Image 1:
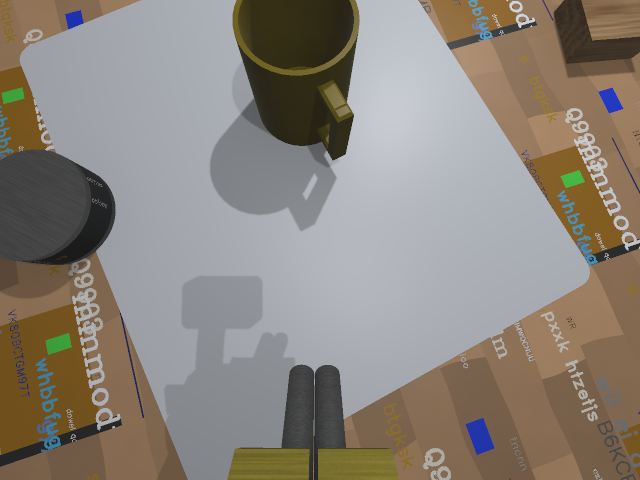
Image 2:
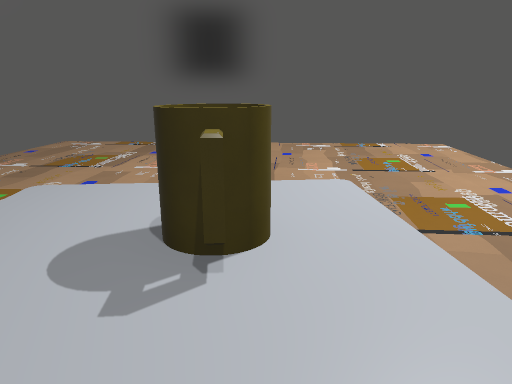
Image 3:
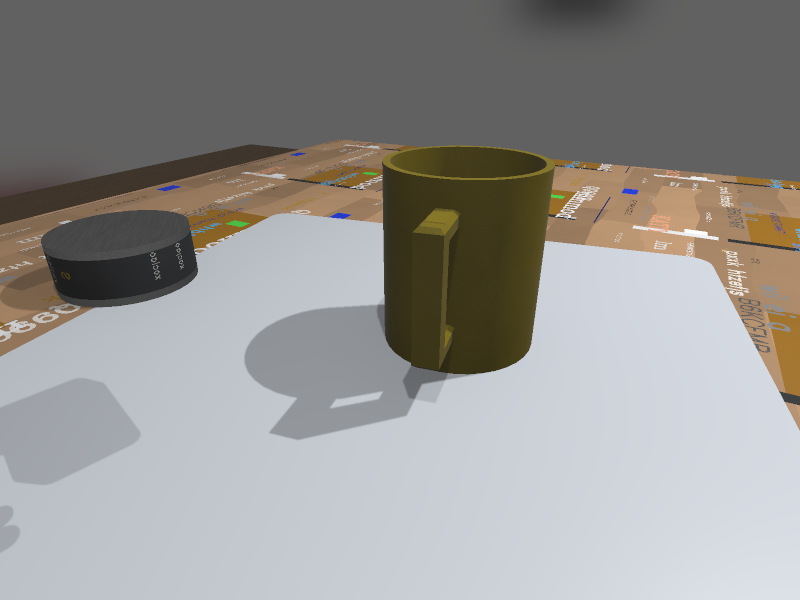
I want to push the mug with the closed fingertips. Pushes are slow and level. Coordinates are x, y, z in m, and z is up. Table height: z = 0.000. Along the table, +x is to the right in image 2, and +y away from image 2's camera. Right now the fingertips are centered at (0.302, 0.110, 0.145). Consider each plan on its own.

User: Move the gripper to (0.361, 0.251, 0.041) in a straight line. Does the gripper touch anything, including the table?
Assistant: Yes.

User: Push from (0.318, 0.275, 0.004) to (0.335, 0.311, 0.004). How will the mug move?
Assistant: It slides, and turns clockwise by about 20° (seen from above).
